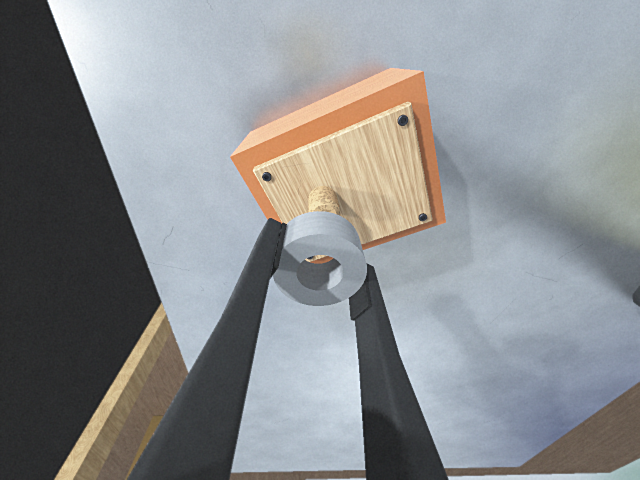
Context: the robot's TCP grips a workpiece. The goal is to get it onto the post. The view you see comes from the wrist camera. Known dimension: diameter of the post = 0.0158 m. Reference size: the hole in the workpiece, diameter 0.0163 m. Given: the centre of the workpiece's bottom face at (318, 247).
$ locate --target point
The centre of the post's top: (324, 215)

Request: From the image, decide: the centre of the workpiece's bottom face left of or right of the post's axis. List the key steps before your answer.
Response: Leading end at (318, 247), post at (324, 215)
Gap along the axis ≈ 28.8 mm
Pushed straight on, it lands at (316, 212)
Its miss has a component of 7.3 px left
Scale that way ≈ 2.05 px/mm
Offset = 7.3 / 2.05 = 3.6 mm
Answer: left
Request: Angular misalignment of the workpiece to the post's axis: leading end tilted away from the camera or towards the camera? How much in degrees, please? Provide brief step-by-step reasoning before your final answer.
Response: Leading end at (318, 247)
10 mm back along its center line: (319, 263)
If it were straight, that would be at (319, 263)
The difference has a component of 0.0 px away from the camera
At about 2.13 px/mm, that's 0.0 / 2.13 = 0.0 mm
Its rear end leans asin(0.0 / 10) = 0° that way
Answer: 0 deg
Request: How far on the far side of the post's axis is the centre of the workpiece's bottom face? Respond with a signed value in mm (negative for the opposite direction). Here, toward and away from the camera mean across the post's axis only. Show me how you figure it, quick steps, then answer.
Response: Leading end at (318, 247), post at (324, 215)
Gap along the axis ≈ 28.8 mm
Pushed straight on, it lands at (316, 212)
Its miss has a component of 3.4 px towards the camera
Scale that way ≈ 1.81 px/mm
Offset = 3.4 / 1.81 = 1.9 mm
Answer: -1.9
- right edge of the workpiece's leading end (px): (359, 244)
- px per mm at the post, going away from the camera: 1.8
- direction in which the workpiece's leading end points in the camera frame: [-0.03, -0.56, 0.83]
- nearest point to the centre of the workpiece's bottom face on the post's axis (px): (327, 250)
